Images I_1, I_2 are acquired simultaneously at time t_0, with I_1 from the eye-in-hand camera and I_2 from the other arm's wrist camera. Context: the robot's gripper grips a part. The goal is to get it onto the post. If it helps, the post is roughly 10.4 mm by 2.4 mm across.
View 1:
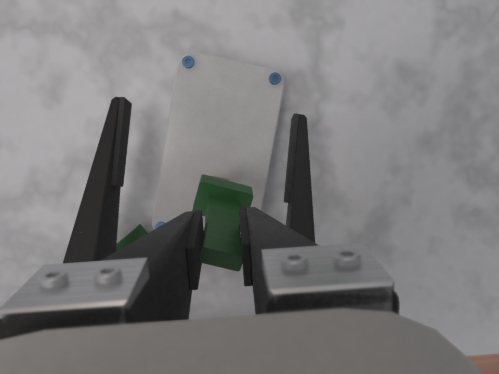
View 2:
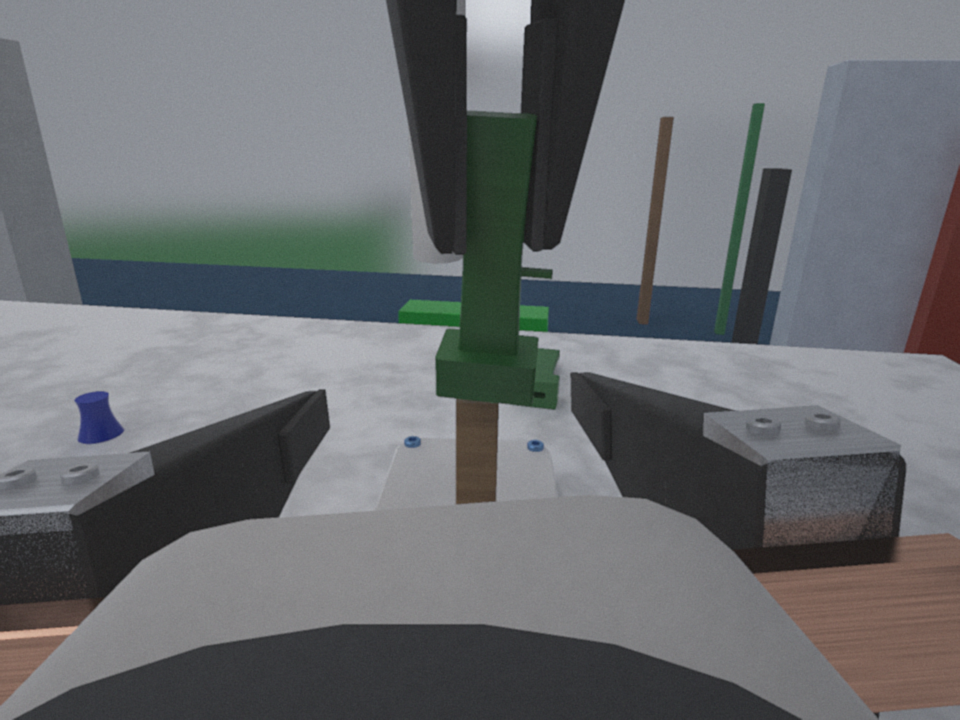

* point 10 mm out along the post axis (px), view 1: [218, 193]
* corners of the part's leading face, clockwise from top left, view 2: [446, 364], [535, 373], [532, 407], [434, 397]

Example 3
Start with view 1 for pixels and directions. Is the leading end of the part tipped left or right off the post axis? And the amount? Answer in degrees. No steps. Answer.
right, 0.7 deg

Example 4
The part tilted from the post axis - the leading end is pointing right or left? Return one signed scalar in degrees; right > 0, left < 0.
+0.7

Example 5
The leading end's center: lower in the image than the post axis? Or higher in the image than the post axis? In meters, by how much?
lower, 0.0017 m

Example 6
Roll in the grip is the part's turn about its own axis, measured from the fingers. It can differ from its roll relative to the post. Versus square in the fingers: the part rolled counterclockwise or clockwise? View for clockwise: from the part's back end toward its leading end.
clockwise

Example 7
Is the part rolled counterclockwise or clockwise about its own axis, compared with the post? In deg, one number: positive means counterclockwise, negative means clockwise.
-5.3
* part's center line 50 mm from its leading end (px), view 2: [497, 164]
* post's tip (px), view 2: [477, 400]
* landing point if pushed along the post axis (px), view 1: [222, 194]

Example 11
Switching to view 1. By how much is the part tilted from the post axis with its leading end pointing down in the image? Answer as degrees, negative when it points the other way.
-11.6

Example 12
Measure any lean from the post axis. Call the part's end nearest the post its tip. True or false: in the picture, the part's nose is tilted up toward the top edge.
True
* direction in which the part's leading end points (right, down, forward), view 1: [-0.04, -0.31, 0.95]
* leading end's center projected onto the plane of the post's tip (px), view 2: [486, 403]
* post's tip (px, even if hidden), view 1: [218, 190]

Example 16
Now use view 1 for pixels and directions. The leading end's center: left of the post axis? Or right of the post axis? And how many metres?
right, 0.0019 m

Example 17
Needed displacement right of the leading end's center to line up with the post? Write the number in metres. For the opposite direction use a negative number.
-0.0019
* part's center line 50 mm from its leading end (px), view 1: [221, 247]
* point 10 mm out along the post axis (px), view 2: [478, 361]
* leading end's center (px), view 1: [222, 195]
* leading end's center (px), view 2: [486, 384]

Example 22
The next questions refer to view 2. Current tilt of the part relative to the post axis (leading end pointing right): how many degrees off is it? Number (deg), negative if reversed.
-1.1

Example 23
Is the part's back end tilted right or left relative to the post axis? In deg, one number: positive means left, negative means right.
-1.1

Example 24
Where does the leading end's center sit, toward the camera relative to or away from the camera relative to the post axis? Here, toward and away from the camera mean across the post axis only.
toward

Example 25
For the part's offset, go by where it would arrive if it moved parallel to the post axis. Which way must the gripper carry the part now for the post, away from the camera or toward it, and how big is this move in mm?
Away from the camera, 1.4 mm.
